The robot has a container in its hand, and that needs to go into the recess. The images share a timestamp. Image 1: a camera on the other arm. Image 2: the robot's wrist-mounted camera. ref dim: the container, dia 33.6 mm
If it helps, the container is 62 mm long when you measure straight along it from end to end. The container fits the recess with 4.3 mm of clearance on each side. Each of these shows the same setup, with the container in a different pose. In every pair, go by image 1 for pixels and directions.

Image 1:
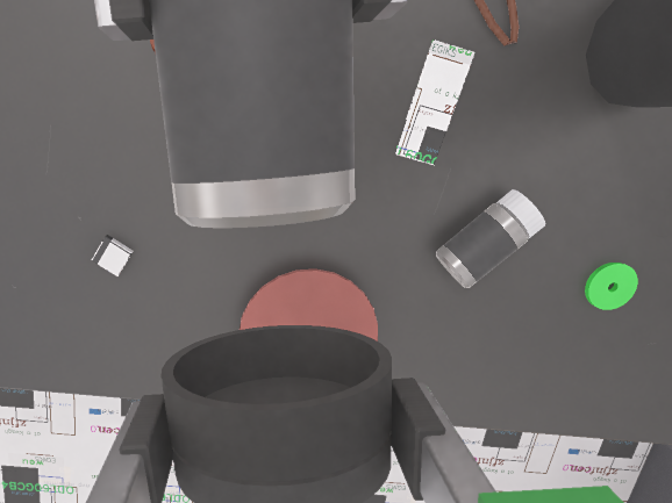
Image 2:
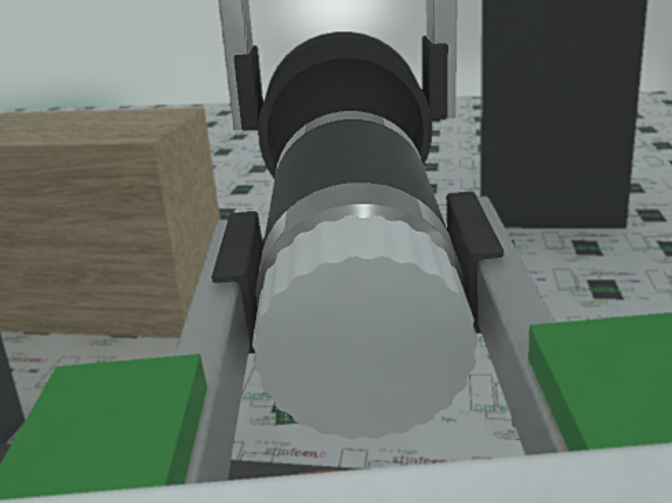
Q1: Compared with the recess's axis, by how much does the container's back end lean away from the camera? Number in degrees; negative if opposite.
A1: 0.0
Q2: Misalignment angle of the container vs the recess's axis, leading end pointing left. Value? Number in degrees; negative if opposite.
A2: 0.0
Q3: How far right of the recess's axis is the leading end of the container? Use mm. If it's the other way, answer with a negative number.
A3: 0
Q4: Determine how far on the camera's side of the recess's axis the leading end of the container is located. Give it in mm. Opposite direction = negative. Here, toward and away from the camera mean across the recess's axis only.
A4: 0
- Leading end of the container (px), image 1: [265, 216]
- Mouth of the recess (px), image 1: [275, 359]

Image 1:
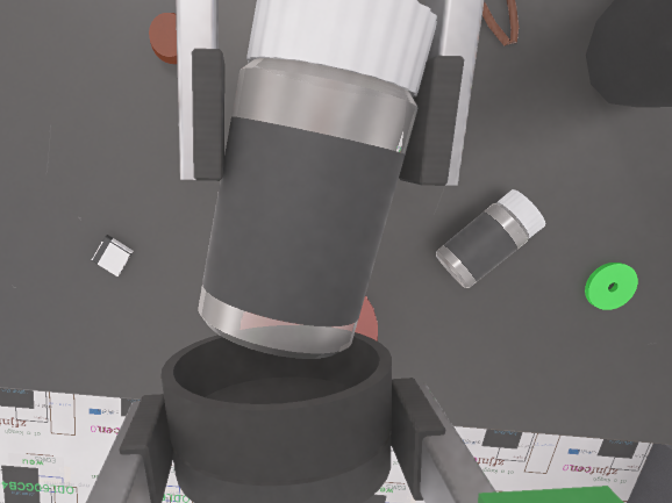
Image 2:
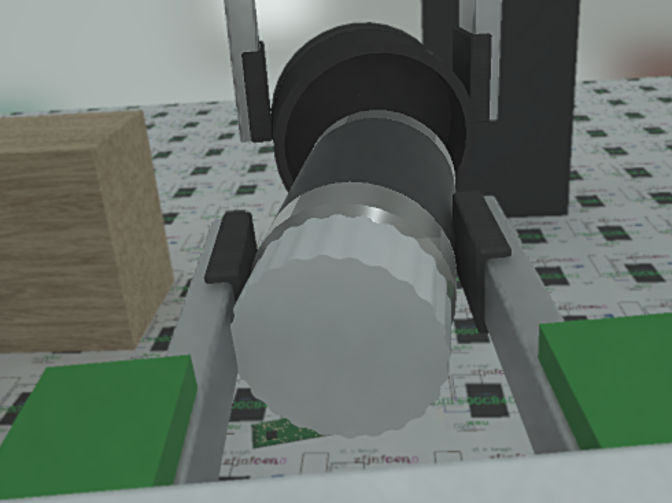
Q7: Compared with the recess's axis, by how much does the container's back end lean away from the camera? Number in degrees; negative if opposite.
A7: -0.7
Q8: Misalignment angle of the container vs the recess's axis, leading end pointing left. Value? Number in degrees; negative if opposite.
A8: 15.9
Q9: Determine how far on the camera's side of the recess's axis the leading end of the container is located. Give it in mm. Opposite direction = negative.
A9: -7
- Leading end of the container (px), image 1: [273, 330]
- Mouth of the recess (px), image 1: [275, 359]
